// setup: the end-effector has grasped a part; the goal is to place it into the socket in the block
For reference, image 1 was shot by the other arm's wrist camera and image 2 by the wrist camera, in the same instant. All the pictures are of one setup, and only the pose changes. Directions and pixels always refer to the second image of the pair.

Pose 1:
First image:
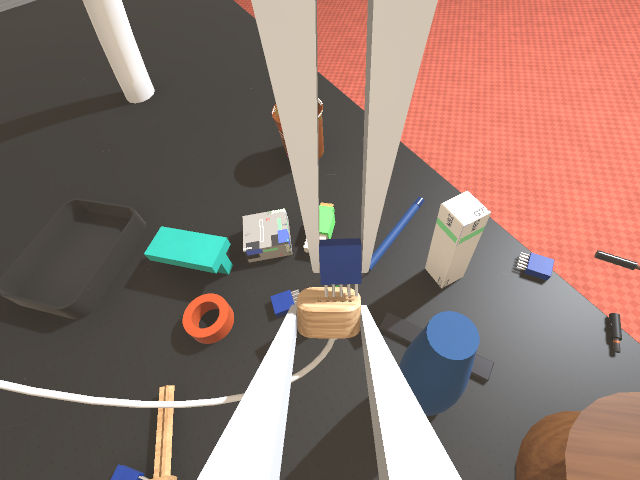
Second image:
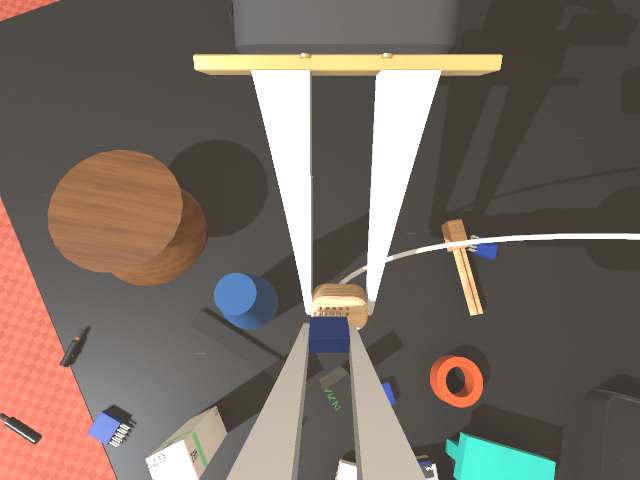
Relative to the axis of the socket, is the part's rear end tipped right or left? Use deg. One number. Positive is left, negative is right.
-2
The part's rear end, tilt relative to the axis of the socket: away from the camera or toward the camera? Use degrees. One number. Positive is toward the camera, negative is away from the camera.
1
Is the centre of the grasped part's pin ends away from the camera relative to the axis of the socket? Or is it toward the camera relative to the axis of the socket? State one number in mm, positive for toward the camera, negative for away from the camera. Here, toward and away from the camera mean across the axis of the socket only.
-1.2
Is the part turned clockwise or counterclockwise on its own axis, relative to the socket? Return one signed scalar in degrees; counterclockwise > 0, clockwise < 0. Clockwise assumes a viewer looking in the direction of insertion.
0
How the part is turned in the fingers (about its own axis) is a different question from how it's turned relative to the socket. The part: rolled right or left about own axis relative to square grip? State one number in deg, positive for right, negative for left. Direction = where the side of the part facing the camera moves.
0
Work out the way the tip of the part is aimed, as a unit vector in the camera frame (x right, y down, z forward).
[0.00, -0.32, 0.95]

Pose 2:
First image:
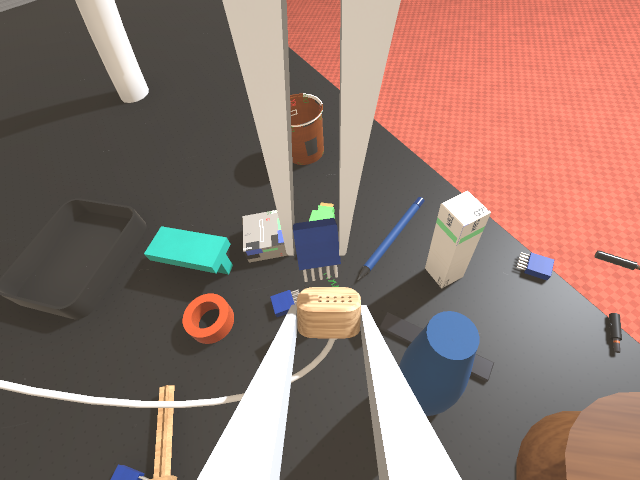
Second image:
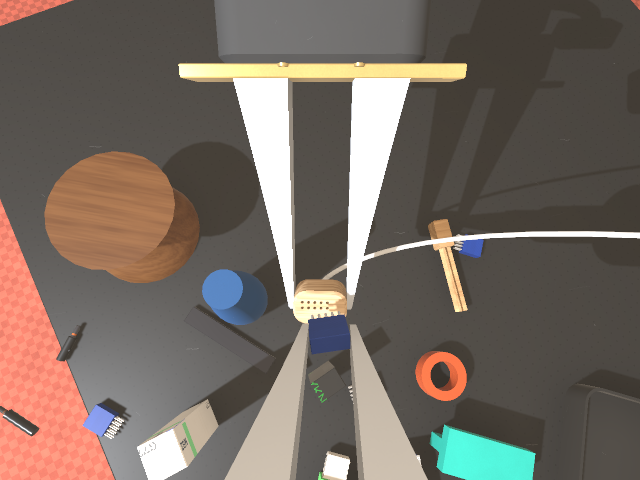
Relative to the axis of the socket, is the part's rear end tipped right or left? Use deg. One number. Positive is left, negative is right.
-5
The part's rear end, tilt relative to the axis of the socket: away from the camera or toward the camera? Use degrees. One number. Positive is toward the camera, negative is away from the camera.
5
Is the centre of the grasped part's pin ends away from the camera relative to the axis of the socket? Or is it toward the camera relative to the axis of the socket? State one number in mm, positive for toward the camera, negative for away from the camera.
0.3
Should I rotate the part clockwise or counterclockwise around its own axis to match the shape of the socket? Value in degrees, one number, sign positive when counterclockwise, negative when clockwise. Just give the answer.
-7
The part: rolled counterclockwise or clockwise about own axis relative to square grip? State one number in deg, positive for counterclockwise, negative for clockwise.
7
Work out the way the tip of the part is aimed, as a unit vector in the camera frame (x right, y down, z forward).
[-0.07, -0.26, 0.96]

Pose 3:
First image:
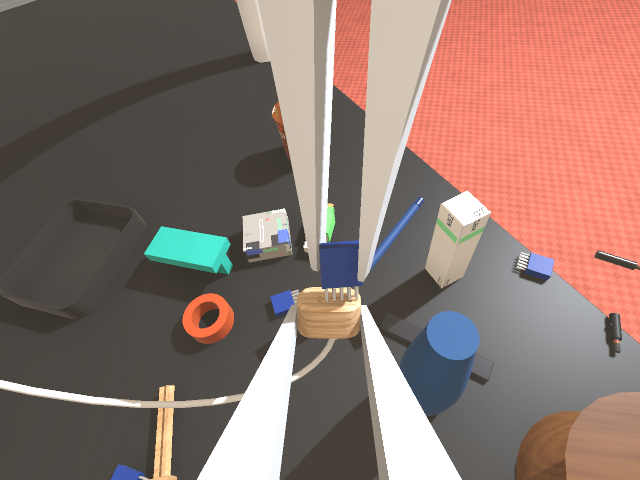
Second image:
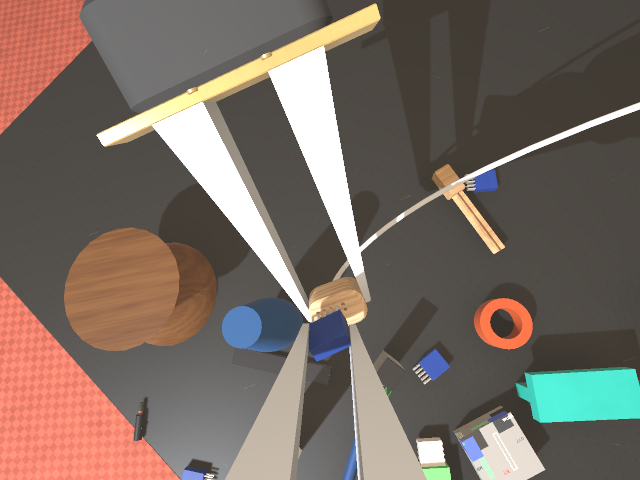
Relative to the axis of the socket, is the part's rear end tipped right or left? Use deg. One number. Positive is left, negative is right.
-3
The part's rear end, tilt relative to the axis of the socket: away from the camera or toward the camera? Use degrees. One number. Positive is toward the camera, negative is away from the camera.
-2
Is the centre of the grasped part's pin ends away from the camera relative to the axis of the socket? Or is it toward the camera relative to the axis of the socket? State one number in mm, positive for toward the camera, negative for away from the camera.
-1.1
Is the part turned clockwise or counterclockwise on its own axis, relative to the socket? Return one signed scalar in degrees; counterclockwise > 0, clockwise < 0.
6
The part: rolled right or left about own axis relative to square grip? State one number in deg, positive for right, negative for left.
-28
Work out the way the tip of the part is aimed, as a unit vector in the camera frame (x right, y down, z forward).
[-0.07, -0.39, 0.92]

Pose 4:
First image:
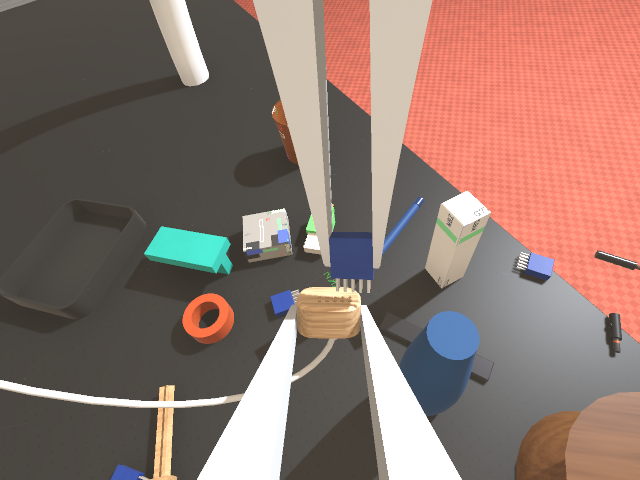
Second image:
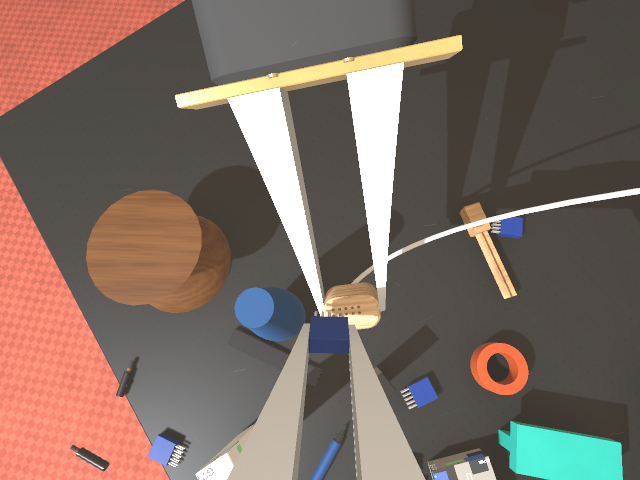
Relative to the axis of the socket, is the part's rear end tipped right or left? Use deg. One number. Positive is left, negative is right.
-3
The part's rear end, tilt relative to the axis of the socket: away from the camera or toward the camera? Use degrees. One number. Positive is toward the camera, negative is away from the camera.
-1
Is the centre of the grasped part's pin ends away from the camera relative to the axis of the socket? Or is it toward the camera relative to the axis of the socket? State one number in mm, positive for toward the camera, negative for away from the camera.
0.6
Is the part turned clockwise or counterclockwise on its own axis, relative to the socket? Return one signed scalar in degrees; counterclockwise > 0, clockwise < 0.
-10
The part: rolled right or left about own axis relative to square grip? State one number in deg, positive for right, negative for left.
0
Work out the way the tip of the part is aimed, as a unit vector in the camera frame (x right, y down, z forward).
[0.03, -0.33, 0.94]

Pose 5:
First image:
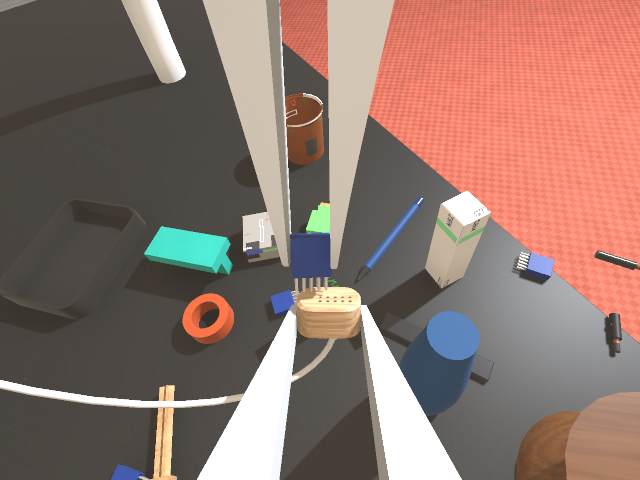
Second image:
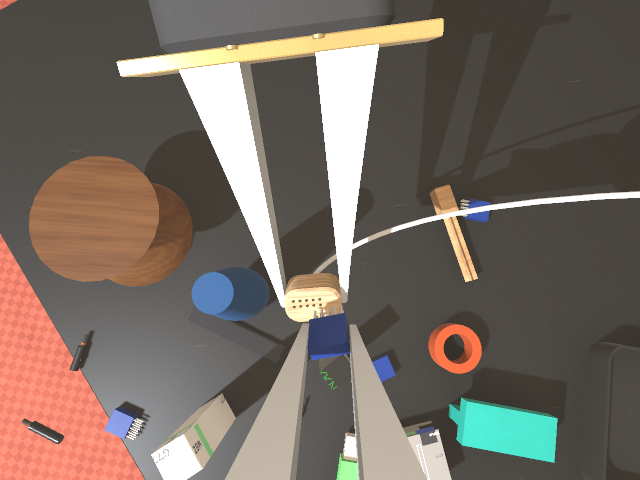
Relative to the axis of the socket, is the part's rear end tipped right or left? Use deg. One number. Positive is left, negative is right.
-1
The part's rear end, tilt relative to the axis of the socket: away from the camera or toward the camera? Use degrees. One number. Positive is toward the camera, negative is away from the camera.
-7
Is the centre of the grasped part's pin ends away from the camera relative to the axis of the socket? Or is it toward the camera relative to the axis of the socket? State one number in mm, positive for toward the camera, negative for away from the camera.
-2.1
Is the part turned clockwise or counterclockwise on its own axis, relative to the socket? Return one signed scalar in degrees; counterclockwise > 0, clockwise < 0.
9
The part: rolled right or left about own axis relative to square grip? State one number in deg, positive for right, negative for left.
-15
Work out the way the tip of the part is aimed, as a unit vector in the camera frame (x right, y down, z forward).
[0.02, -0.52, 0.85]
